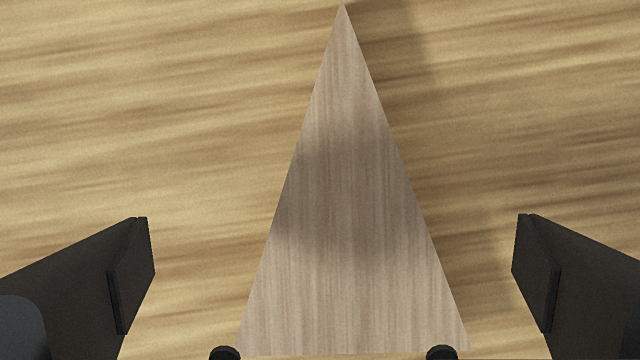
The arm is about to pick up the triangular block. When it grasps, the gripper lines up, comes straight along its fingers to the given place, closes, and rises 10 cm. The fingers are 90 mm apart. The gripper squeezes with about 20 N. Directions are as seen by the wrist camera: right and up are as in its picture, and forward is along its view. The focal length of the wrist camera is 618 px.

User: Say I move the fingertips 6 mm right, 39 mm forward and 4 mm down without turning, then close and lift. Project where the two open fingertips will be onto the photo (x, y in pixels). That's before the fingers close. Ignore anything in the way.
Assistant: (203, 244) and (492, 242)

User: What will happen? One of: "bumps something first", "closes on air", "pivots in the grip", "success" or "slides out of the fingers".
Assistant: success

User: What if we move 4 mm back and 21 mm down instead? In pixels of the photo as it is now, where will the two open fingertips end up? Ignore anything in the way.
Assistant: (147, 332) and (519, 330)

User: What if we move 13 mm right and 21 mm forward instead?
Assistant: (217, 237) and (536, 235)

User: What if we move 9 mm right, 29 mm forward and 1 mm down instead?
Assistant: (210, 238) and (514, 236)

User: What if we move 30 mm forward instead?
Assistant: (178, 234) and (482, 232)

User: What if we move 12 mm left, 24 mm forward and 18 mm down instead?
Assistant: (134, 297) and (446, 295)

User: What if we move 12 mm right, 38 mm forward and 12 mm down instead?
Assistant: (222, 272) and (513, 270)
